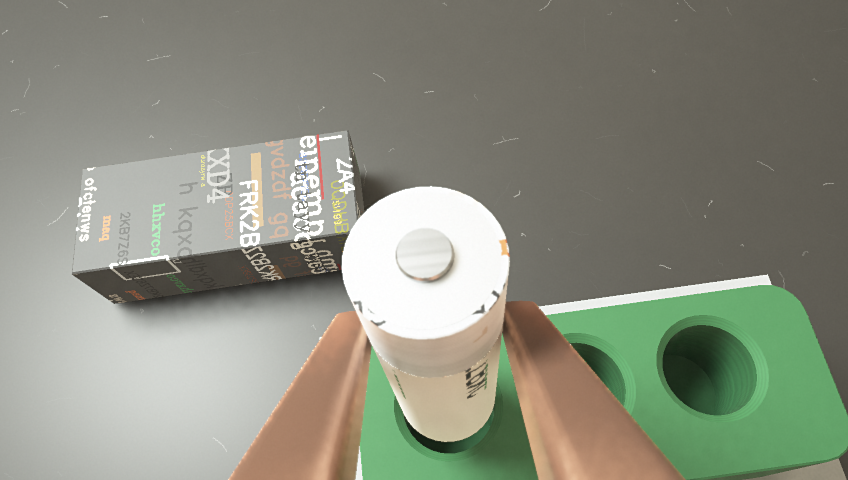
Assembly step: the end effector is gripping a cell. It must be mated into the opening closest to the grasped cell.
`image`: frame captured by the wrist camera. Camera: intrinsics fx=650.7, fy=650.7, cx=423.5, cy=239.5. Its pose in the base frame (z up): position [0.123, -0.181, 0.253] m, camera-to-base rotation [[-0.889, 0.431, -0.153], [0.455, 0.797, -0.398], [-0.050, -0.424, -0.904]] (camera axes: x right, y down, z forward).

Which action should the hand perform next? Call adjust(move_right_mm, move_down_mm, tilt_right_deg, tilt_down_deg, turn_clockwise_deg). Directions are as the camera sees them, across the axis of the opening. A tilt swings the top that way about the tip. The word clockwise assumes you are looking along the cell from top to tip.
adjust(0.0, 0.1, 1, 2, 0)

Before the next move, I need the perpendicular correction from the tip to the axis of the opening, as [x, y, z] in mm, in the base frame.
[0.0, 0.1, 0.0]

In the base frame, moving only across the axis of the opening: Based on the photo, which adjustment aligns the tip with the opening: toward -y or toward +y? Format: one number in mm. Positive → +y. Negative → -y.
0

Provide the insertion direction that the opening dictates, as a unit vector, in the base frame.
[0.00, 0.00, -1.00]

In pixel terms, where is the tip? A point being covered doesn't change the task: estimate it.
[447, 393]

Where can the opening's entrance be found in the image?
[448, 404]

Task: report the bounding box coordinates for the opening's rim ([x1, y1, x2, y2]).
[402, 358, 494, 452]

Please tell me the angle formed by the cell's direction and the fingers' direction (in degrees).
46

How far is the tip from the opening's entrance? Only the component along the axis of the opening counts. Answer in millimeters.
Can't tell exactly when looking along the axis: about 0 to 14 mm. A look from the side would help.

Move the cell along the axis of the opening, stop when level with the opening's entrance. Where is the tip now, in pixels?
[448, 403]

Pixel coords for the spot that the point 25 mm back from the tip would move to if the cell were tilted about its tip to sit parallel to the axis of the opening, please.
[444, 364]
